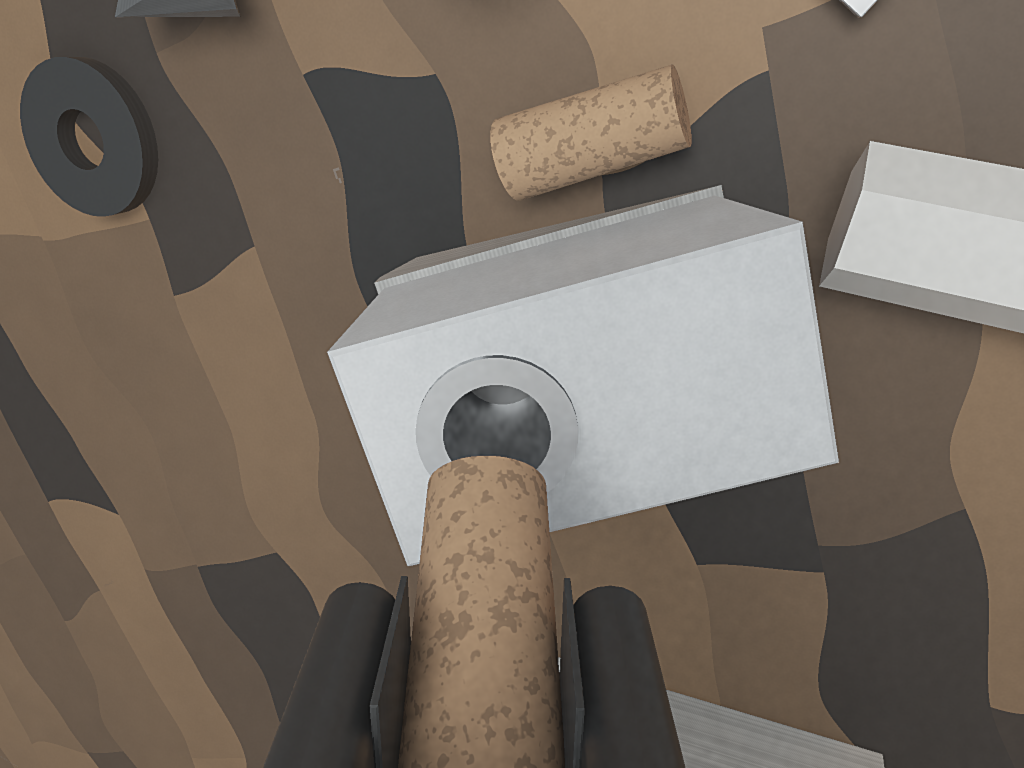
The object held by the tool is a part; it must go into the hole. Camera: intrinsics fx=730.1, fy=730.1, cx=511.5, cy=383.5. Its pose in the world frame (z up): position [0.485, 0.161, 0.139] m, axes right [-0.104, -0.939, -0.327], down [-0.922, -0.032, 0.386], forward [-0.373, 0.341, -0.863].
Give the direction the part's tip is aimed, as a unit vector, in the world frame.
[0.50, 0.24, -0.83]

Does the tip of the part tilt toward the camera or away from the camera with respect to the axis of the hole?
toward

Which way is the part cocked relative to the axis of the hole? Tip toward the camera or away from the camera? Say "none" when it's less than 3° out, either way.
toward

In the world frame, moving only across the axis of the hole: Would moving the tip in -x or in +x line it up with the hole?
-x

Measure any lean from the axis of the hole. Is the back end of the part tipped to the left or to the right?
right

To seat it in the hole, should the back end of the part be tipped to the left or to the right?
left

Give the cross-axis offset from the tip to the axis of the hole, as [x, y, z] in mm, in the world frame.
[-1.0, -0.7, -0.2]

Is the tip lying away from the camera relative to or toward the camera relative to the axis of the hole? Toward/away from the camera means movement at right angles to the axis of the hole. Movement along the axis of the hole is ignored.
toward

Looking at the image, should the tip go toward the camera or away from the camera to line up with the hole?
away

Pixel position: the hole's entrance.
(496, 435)

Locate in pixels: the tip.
(487, 487)

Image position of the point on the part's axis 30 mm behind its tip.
(483, 684)

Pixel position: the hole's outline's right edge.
(550, 440)

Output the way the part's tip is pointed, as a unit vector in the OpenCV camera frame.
[-0.01, -0.79, 0.61]

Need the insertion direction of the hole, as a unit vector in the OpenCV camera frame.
[0.01, -0.32, 0.95]

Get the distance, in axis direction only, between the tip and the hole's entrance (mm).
23.2 mm

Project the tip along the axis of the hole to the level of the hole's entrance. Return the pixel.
(492, 431)

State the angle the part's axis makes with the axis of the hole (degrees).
33.6°
